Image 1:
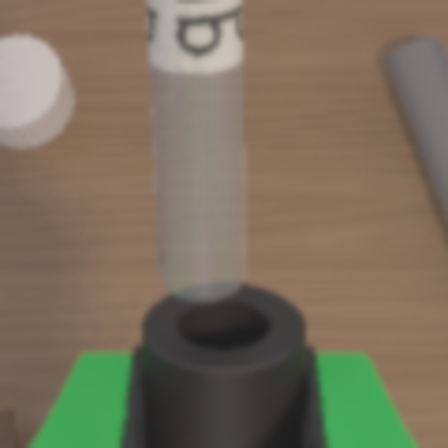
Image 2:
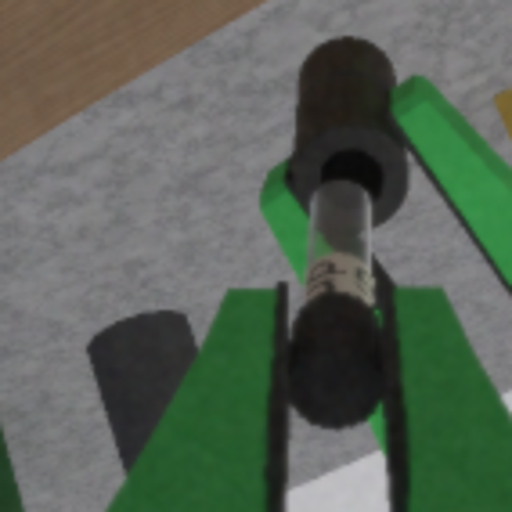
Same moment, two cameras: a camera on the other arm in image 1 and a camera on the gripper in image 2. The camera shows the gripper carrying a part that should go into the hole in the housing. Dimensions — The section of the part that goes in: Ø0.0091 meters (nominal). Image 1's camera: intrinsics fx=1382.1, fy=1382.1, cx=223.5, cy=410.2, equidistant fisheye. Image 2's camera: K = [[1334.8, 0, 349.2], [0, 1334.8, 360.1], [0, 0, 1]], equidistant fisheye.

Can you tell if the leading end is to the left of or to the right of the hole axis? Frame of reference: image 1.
left
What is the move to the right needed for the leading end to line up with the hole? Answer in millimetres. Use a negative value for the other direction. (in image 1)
2.3
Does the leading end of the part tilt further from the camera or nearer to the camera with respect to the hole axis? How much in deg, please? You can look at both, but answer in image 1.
nearer, 1 degree
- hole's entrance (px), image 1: (224, 323)
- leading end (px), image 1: (202, 281)
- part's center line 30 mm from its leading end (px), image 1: (194, 14)
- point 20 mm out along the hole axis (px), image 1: (224, 157)
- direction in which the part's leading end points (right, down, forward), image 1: [0.02, 0.81, 0.58]
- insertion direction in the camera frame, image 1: [0.00, 0.81, 0.59]
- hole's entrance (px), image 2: (351, 180)
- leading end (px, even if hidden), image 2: (340, 204)
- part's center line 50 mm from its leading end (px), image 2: (335, 380)
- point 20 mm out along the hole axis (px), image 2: (353, 236)
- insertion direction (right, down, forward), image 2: [-0.01, -0.51, 0.86]
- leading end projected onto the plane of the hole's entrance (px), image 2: (340, 190)
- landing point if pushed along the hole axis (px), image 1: (203, 325)
